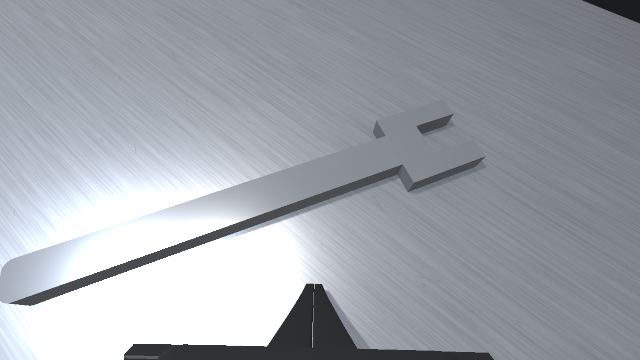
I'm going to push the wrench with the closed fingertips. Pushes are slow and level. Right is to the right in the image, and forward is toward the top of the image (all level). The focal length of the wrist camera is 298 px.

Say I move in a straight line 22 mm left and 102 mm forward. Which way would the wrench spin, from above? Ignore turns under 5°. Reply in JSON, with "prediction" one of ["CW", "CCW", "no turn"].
{"prediction": "CCW"}

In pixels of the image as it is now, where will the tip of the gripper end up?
(280, 120)

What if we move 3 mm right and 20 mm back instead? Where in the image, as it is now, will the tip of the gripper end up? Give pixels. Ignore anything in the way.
(320, 333)
